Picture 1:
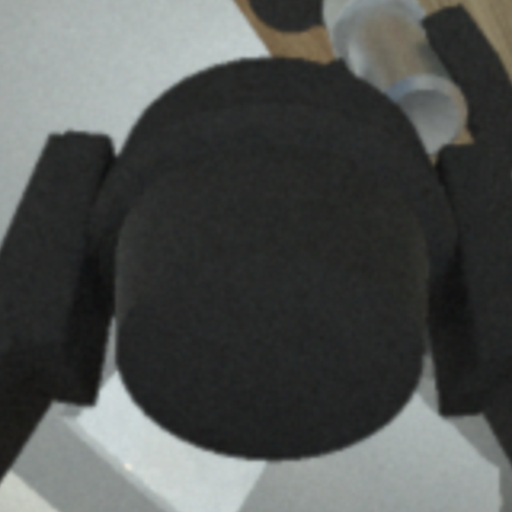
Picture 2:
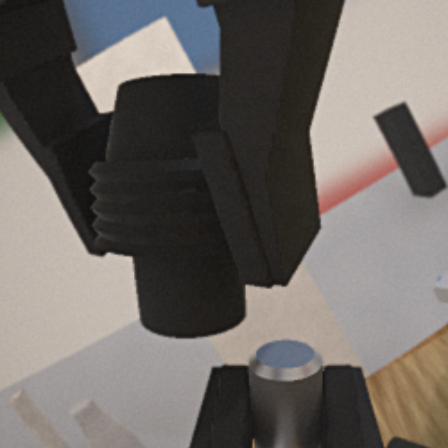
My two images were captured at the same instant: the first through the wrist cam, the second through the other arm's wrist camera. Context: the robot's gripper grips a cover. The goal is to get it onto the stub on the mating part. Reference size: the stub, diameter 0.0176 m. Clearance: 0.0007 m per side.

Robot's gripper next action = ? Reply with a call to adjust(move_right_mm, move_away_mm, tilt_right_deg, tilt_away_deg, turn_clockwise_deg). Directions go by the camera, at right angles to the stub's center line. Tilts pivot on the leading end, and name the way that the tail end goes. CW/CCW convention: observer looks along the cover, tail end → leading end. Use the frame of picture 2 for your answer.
adjust(21.8, -14.2, 0, -2, 0)

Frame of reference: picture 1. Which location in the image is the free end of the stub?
(421, 123)

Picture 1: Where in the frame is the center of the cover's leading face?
(275, 139)

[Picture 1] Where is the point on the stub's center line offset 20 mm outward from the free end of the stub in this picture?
(446, 176)

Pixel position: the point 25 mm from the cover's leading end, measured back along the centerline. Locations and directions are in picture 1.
(273, 213)

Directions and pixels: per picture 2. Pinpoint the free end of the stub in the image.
(285, 353)

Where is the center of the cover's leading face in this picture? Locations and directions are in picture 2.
(193, 315)

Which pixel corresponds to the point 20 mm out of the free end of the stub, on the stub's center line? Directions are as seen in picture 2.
(283, 273)

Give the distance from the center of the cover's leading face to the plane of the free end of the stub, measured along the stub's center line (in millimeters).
4.5

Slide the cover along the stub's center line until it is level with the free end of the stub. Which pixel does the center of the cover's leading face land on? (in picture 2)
(194, 331)

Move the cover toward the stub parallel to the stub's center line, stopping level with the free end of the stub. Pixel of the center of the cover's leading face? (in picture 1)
(275, 128)
